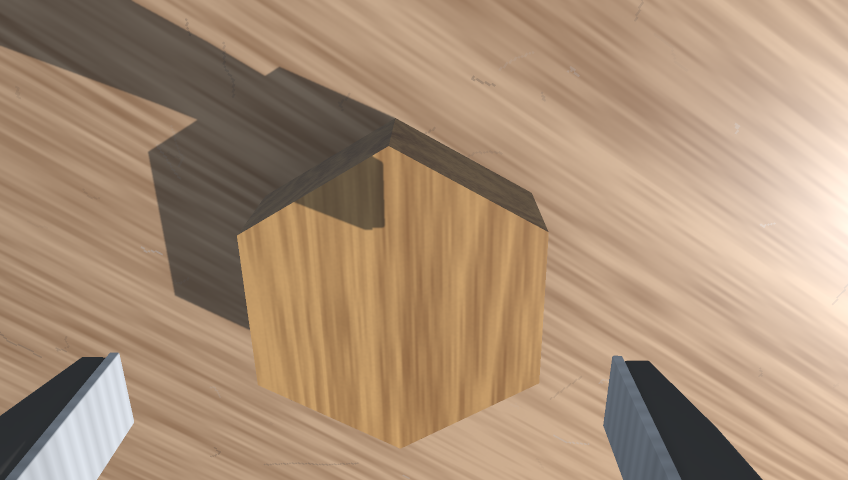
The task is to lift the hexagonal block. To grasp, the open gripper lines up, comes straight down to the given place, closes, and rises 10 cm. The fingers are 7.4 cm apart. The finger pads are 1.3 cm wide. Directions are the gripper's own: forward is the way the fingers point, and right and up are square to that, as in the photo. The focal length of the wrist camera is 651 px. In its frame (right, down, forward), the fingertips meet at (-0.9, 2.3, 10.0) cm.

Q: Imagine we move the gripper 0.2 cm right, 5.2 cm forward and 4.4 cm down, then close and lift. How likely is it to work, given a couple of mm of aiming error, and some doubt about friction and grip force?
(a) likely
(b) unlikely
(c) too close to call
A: b

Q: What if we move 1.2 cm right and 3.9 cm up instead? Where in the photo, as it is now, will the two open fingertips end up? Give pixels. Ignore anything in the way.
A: (167, 143) and (733, 144)

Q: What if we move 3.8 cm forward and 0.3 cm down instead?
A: (208, 288) and (560, 290)

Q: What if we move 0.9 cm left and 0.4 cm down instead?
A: (77, 410) and (547, 414)
